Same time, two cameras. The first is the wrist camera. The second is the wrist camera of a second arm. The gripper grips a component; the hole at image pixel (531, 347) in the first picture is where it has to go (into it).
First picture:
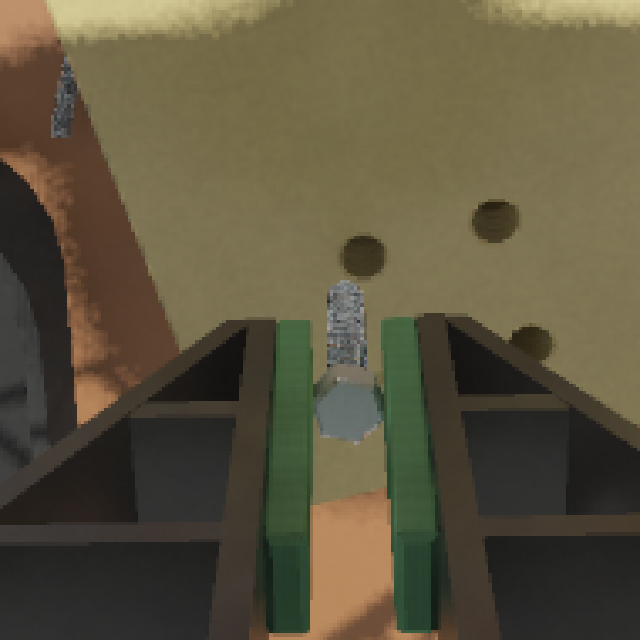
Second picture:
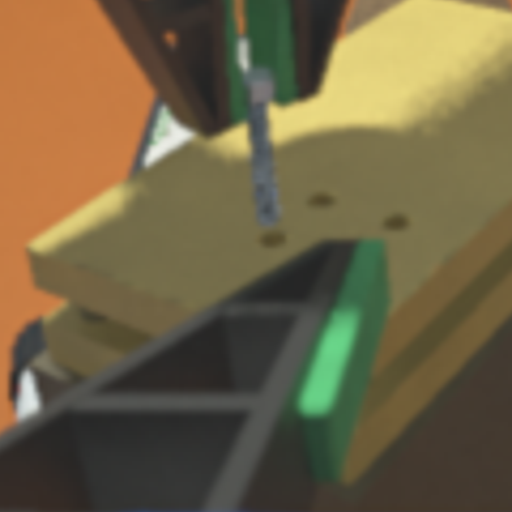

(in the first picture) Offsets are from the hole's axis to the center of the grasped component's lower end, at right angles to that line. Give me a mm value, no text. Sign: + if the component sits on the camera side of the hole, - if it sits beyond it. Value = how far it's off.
8.2
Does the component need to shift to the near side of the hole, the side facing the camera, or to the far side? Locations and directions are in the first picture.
far
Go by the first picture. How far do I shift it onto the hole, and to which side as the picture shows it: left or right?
14.5 mm to the right
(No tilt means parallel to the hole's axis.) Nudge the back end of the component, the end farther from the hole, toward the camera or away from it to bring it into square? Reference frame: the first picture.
Away from it
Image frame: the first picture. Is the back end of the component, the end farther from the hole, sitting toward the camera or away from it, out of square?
Toward the camera
